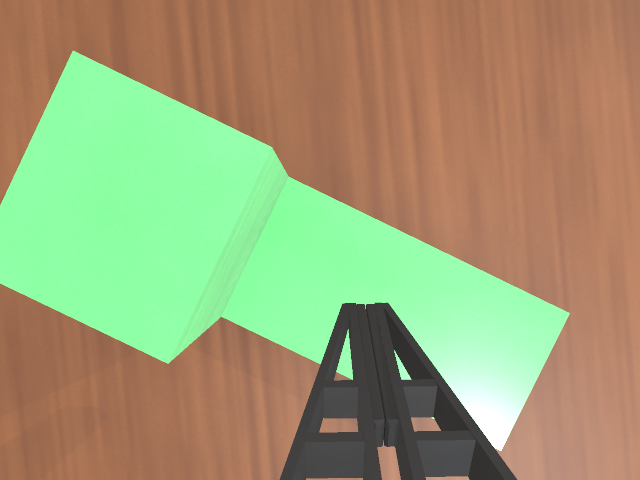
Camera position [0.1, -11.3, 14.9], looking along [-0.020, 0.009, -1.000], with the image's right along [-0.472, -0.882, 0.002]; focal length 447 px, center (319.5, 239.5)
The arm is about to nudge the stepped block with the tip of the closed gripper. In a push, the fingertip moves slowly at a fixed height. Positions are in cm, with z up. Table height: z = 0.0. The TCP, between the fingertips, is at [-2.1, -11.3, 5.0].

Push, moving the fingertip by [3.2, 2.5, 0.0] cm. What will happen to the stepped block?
It slides along with almost no turn.

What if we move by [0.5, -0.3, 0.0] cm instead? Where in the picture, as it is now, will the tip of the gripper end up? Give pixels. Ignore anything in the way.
[367, 285]

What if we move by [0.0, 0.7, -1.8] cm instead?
[335, 313]
